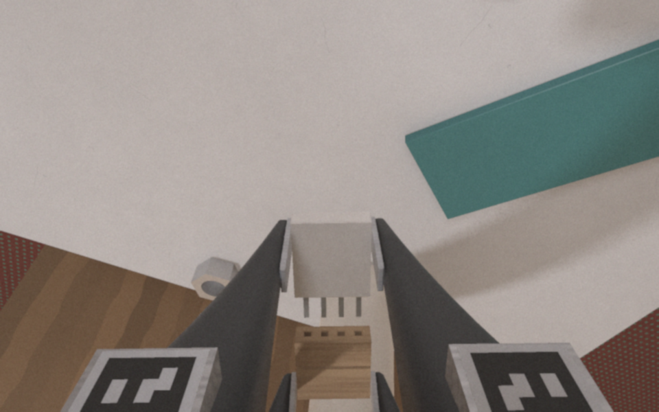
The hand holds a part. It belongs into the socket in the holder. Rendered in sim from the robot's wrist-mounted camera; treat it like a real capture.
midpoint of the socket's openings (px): [332, 333]
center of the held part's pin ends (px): [332, 315]
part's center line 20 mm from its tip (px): [331, 257]
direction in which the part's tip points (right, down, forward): [0.01, 0.90, 0.43]
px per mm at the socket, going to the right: 3.3
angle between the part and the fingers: 90 deg
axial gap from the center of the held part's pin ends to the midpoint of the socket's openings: 6 mm
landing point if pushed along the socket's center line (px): [332, 333]
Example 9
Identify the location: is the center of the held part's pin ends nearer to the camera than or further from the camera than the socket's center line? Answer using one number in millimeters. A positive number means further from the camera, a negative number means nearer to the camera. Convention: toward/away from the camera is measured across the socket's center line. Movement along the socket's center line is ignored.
0
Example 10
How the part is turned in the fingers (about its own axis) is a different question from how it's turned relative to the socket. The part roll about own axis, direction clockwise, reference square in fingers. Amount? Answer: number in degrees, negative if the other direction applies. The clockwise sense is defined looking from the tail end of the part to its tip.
0
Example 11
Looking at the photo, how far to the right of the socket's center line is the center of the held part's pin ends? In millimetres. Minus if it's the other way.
0
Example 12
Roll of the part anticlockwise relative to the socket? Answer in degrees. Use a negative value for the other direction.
0
